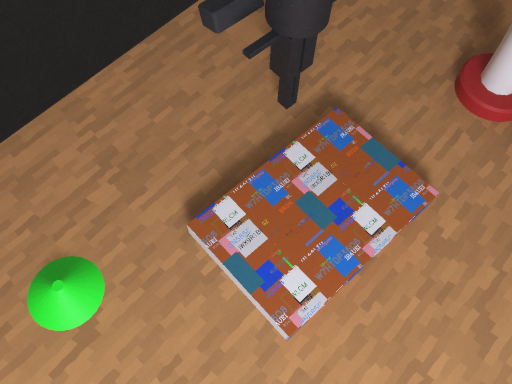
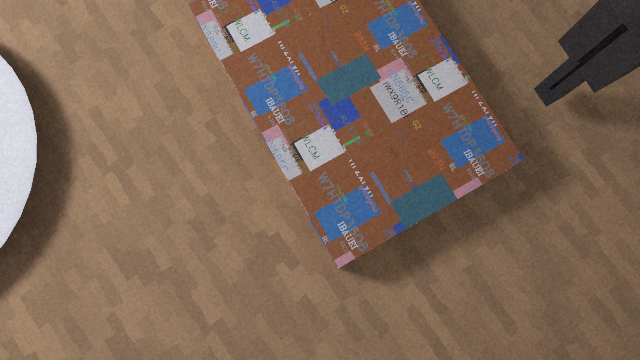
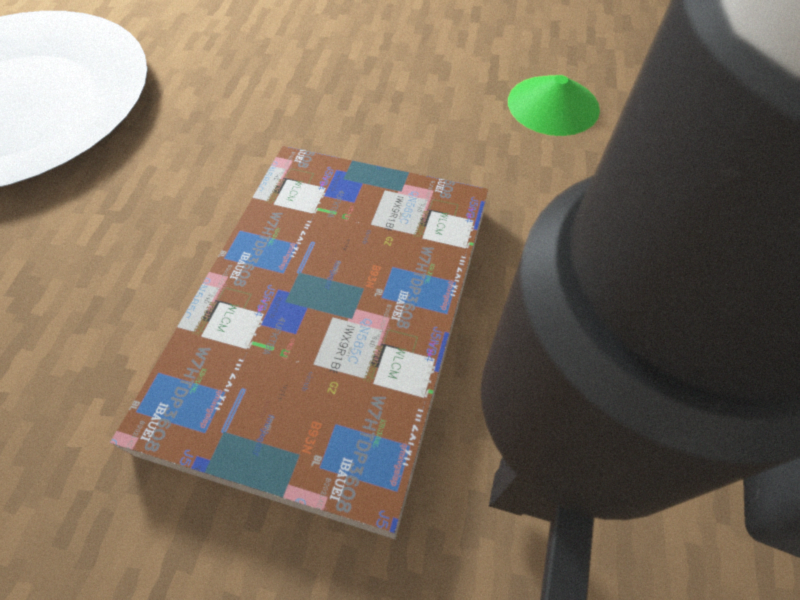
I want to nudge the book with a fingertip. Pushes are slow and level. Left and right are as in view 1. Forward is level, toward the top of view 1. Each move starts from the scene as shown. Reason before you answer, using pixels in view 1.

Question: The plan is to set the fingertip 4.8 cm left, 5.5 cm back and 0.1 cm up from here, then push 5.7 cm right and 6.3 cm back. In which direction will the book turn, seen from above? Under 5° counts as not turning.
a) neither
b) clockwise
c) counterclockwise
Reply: Center of mass: (314, 213)
Path: (244, 142) to (299, 194)
Looking along the push, its line passes 0.2 cm left of the center of mass.
That leaves almost no lever to turn it.
Answer: a

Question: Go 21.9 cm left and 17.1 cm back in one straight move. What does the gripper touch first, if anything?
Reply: Path of the gripper's tip: (286, 102) to (68, 241)
Height above the table: 1.4 cm to 1.4 cm
Nothing is in the way.
Answer: Nothing

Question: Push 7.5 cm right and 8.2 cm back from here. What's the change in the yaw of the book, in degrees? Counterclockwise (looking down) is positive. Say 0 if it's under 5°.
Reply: Center of mass: (314, 213)
Path: (286, 102) to (358, 165)
Looking along the push, its line passes 7.5 cm left of the center of mass.
Pushing on the left turns it clockwise.
Answer: -25

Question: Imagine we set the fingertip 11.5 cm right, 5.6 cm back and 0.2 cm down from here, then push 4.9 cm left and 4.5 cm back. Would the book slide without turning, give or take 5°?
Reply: Center of mass: (314, 213)
Path: (392, 145) to (351, 181)
The line of the push goes through the center of mass.
That leaves almost no lever to turn it.
Answer: Yes.

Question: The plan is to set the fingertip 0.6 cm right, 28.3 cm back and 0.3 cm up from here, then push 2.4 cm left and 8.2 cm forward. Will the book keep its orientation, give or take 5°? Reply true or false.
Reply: Center of mass: (314, 213)
Path: (303, 362) to (274, 271)
Looking along the push, its line passes 5.8 cm left of the center of mass.
Pushing on the left turns it clockwise.
Answer: false

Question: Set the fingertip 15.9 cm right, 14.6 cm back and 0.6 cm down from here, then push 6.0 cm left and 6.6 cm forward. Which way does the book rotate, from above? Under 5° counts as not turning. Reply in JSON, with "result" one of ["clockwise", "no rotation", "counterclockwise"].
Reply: Center of mass: (314, 213)
Path: (445, 222) to (379, 165)
Looking along the push, its line passes 9.5 cm right of the center of mass.
Pushing on the right turns it counterclockwise.
Answer: {"result": "counterclockwise"}
